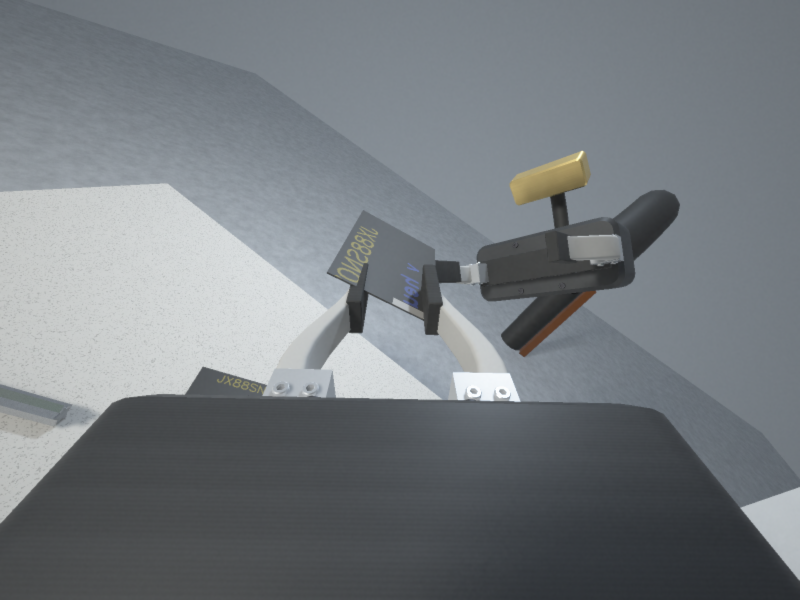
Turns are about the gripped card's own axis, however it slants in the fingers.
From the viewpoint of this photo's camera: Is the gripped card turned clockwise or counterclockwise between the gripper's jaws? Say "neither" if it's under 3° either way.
clockwise
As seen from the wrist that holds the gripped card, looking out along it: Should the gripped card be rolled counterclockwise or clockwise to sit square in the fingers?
counterclockwise
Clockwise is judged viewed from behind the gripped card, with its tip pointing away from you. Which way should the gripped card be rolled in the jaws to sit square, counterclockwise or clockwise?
counterclockwise
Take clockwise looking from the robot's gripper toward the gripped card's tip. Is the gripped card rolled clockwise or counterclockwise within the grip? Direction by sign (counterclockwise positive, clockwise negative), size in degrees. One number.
-26.7
